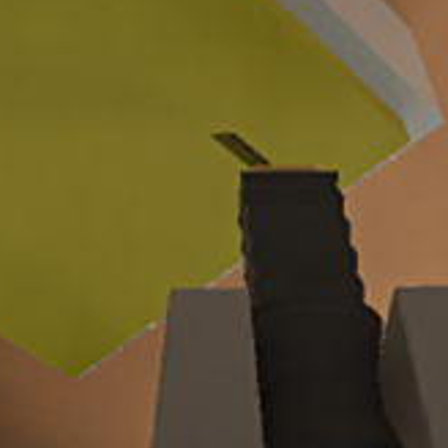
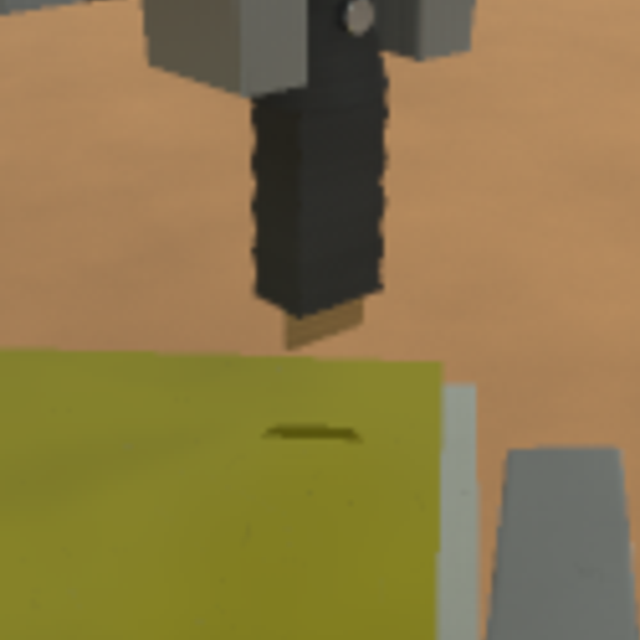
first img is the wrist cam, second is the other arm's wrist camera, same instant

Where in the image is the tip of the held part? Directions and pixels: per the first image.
[283, 172]

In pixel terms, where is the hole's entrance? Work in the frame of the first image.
[246, 154]

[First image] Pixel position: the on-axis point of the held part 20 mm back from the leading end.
[298, 266]

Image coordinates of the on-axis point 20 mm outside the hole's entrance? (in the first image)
[253, 240]

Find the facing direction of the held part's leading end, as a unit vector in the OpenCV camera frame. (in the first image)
[0.00, -0.73, 0.69]

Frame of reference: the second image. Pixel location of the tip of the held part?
[318, 335]

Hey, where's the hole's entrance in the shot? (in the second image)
[312, 432]

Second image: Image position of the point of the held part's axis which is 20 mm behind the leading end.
[318, 184]

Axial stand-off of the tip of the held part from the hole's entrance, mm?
10 mm

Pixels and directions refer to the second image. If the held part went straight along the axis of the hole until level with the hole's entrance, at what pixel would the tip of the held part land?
[318, 407]

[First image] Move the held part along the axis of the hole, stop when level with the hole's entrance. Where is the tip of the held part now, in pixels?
[277, 131]

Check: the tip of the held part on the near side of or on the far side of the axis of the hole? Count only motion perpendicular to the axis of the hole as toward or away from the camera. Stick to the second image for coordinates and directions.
Far side

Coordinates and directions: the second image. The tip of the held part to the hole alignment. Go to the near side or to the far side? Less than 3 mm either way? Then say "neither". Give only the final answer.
Near side

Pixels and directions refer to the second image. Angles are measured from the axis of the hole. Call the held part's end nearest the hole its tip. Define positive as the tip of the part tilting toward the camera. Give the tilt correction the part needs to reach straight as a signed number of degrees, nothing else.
-1.6

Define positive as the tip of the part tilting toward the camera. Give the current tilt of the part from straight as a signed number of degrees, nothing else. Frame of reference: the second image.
1.6

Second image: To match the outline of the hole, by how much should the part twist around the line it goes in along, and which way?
Clockwise, 44.6°.
